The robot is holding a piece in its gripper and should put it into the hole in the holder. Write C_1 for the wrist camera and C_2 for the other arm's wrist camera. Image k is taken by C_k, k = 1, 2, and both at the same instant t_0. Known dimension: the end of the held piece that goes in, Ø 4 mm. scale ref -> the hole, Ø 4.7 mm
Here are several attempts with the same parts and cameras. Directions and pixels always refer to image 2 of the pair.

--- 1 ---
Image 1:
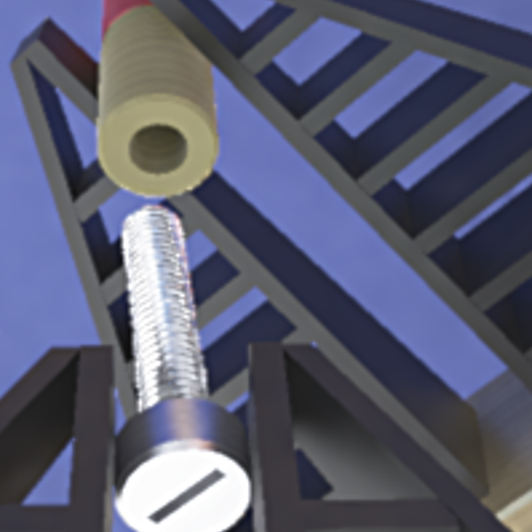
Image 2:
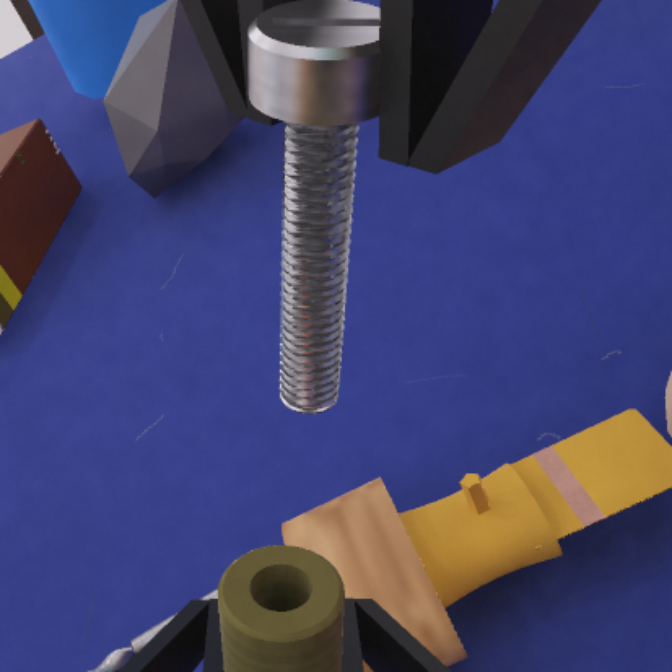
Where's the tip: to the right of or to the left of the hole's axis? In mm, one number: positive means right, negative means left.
2.0
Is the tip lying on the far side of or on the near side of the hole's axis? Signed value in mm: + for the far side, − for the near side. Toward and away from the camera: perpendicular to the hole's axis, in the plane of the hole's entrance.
3.1
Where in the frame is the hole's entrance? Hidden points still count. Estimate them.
(280, 587)
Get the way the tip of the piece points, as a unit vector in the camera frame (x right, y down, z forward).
[0.02, 0.73, 0.68]

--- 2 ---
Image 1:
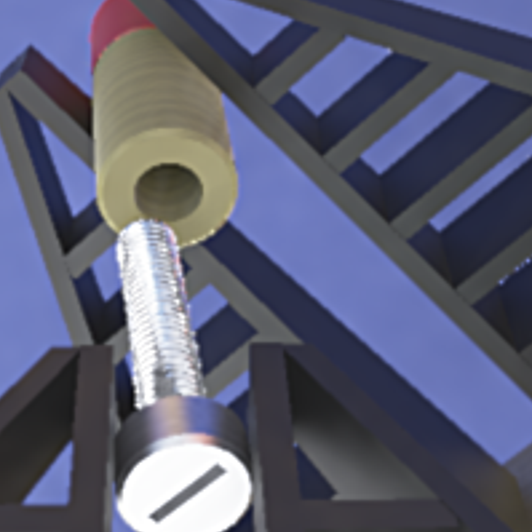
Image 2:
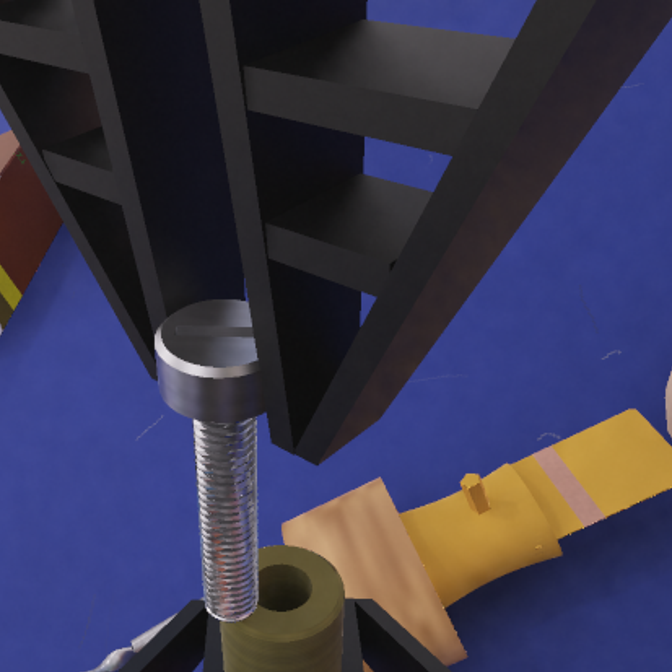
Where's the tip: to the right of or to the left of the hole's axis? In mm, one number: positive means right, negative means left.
-3.7
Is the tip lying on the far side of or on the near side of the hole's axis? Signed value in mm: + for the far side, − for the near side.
-1.4
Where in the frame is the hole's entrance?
(280, 587)
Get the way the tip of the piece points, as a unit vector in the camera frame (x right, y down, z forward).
[0.01, 0.76, 0.65]

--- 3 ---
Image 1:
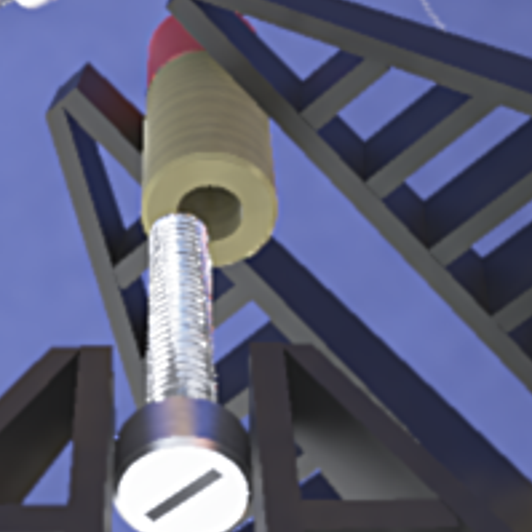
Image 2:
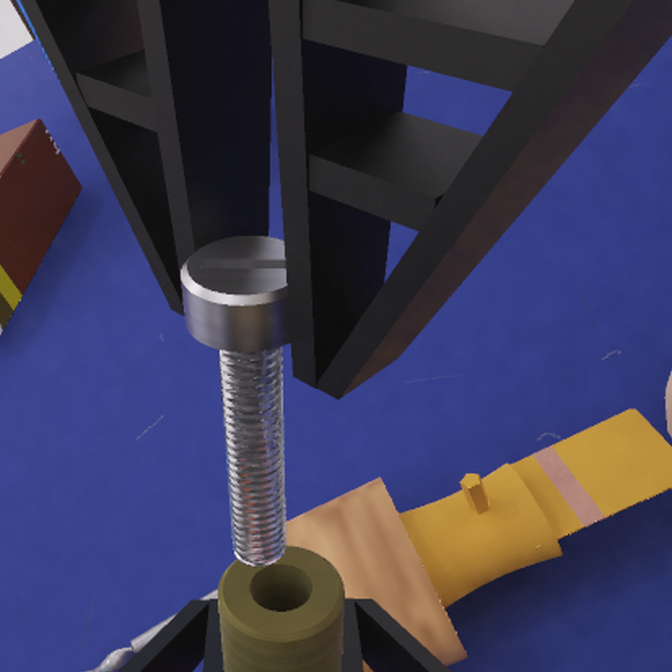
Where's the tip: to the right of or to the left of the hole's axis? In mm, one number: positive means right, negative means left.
-1.5
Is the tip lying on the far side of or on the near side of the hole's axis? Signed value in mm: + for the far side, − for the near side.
1.5
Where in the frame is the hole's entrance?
(280, 587)
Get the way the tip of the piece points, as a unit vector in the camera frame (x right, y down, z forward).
[0.04, 0.76, 0.65]

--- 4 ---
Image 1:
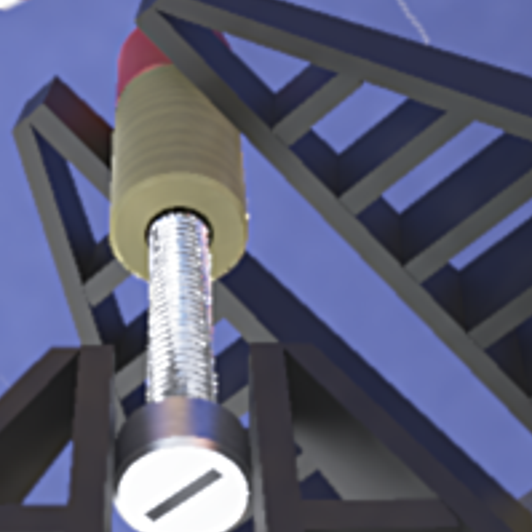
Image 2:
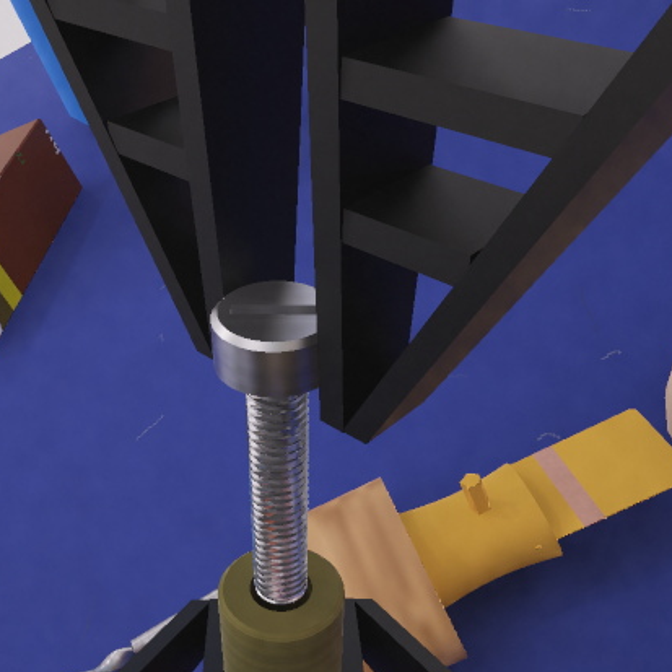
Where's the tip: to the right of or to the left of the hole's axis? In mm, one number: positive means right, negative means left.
0.0
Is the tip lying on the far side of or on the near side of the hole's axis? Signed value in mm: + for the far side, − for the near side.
0.0
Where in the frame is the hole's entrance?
(280, 587)
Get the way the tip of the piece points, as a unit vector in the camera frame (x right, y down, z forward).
[0.04, 0.77, 0.63]
